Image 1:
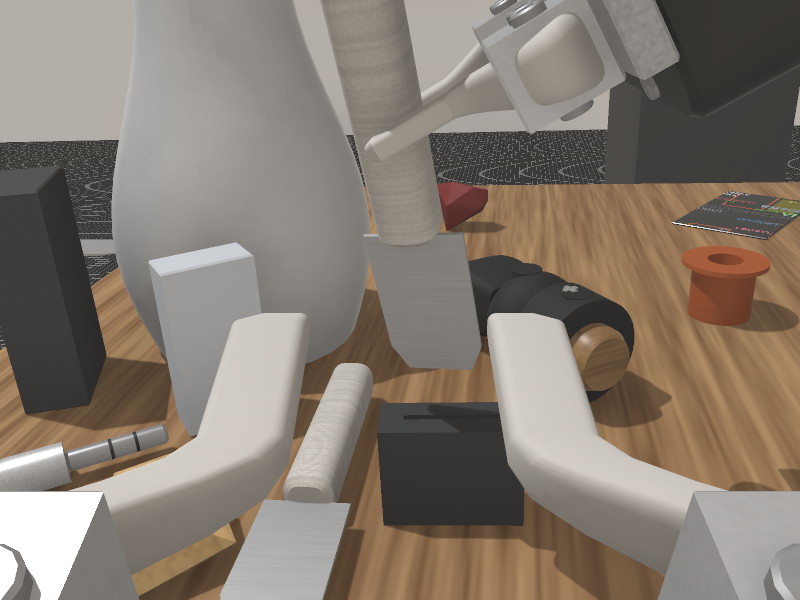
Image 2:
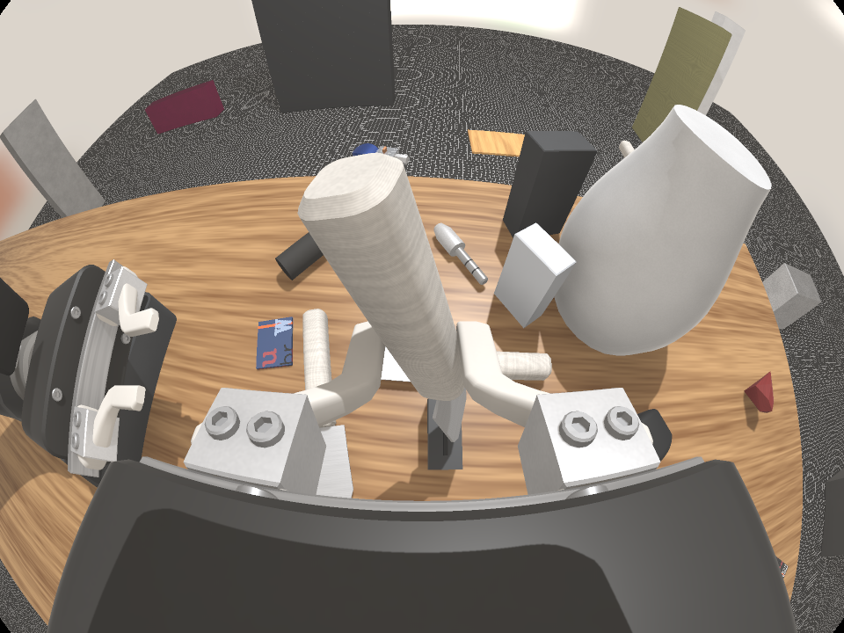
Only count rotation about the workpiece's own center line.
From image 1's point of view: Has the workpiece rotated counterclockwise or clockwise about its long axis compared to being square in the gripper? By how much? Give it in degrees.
clockwise, 14 degrees

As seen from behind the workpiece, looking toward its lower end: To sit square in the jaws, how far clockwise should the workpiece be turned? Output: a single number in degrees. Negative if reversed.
-14

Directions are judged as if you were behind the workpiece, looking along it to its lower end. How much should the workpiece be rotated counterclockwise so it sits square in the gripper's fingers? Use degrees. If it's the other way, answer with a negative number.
14
